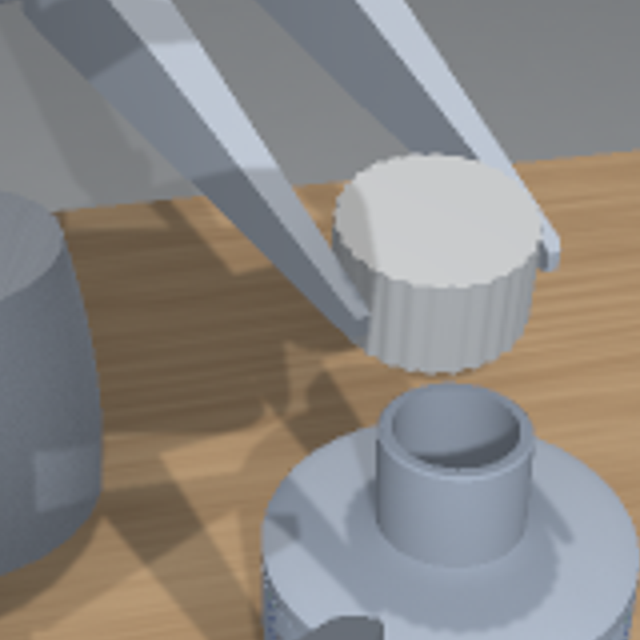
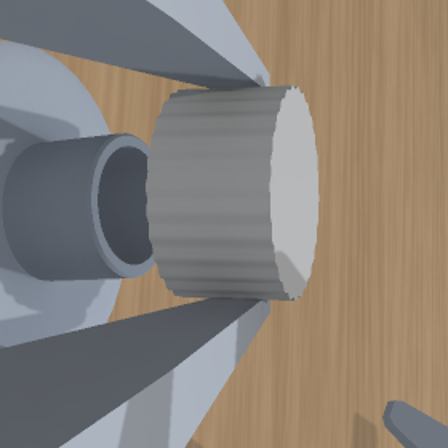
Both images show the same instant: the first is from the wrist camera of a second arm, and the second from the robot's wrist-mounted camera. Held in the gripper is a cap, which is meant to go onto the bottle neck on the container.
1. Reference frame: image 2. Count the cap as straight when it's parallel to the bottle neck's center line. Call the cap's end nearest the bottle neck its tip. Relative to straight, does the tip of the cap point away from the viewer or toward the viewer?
toward
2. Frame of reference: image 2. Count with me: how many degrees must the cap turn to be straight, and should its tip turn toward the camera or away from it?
10 degrees, away from the camera.
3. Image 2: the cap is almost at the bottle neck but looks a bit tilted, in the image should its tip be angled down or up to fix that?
its tip should be angled down.
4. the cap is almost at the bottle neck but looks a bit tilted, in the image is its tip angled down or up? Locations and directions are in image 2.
its tip is angled up.
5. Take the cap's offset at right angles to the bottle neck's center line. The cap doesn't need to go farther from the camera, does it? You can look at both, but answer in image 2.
Yes, it does.
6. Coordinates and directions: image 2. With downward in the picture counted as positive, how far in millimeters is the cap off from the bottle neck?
-1.2 mm
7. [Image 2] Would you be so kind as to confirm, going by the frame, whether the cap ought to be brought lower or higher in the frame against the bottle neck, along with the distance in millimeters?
Lower, 1.2 mm
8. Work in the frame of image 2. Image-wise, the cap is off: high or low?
High
